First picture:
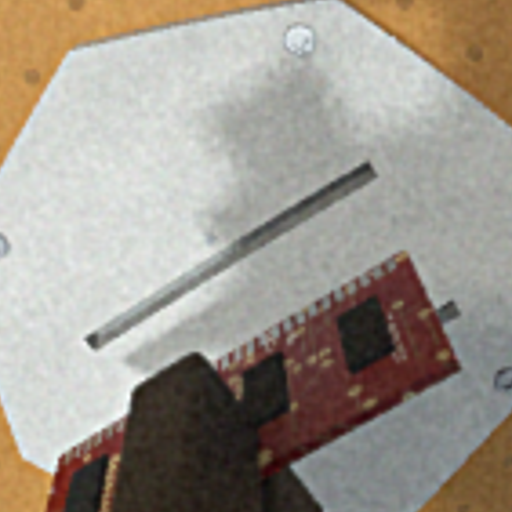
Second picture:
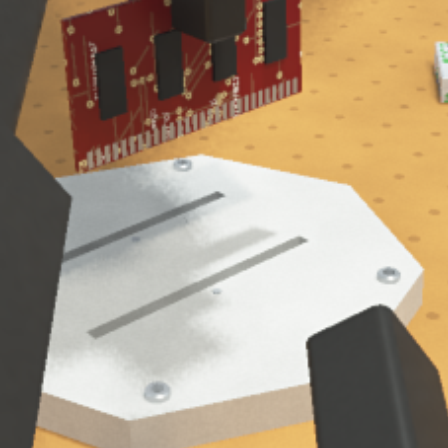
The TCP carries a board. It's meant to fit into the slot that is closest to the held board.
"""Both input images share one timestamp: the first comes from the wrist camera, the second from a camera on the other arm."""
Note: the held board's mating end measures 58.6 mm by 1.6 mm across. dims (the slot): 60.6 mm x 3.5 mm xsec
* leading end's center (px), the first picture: [224, 360]
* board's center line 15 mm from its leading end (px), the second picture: [192, 62]
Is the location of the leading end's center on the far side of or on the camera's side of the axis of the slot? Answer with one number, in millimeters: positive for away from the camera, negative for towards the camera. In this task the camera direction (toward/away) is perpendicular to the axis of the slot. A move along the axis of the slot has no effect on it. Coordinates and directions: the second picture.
0
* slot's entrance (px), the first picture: [224, 258]
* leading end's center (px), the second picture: [195, 129]
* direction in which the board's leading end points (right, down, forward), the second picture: [0.04, 0.90, 0.43]
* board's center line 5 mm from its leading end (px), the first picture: [224, 378]
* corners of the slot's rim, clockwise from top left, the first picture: [83, 338], [368, 160], [378, 177], [94, 352]
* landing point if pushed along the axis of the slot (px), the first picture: [226, 260]
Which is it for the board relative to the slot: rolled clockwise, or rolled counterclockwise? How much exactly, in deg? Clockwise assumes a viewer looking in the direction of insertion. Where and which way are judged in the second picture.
0 degrees
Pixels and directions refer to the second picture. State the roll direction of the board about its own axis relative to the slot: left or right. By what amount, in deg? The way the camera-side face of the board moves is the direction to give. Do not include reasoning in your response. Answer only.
0 degrees
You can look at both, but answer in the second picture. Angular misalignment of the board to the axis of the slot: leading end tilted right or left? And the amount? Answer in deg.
0 degrees
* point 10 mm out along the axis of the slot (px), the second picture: [202, 244]
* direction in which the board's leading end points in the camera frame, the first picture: [0.00, -0.55, 0.83]
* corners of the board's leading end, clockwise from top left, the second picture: [79, 170], [293, 91], [298, 93], [84, 172]
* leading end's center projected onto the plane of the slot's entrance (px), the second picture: [203, 283]
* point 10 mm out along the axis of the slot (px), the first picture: [224, 281]
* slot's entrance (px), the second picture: [204, 283]
